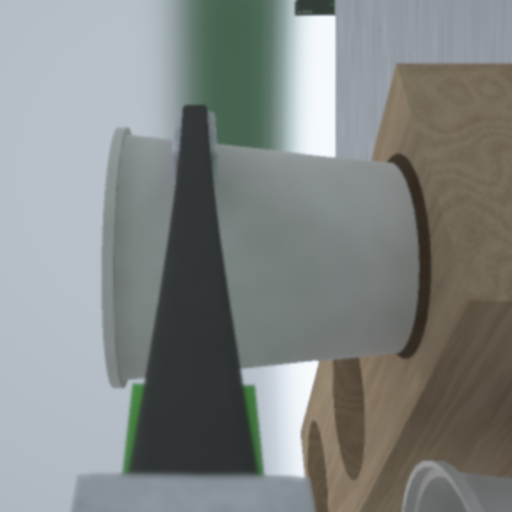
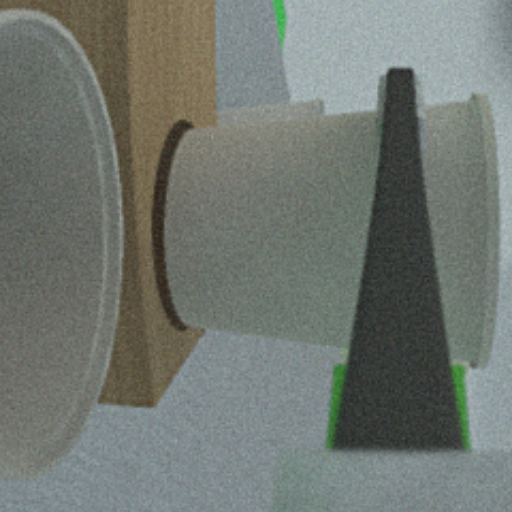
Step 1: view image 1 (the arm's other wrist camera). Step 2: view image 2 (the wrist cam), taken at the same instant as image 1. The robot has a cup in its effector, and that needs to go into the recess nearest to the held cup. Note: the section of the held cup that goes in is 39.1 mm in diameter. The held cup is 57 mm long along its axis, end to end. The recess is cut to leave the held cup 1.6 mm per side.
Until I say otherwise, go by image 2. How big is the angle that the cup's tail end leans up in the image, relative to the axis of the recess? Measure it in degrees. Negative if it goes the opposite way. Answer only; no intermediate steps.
-0.4
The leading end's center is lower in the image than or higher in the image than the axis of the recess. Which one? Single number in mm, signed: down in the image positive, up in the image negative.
0
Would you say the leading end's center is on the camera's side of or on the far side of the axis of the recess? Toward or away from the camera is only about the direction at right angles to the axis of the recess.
Camera's side
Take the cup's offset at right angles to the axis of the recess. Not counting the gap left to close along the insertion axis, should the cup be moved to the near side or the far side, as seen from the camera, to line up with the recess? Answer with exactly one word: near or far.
far
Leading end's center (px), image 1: (388,256)
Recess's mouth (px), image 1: (397,254)
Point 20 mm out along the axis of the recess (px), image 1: (302,254)
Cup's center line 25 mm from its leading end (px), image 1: (268,255)
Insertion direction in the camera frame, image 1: [1.00, 0.00, -0.02]
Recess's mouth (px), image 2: (185,225)
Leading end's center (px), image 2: (194,227)
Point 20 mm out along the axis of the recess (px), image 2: (283,226)
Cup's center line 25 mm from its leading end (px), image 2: (319,230)
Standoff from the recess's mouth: 2 mm
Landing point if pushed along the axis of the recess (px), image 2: (184,227)
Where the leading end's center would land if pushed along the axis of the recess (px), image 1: (398,256)
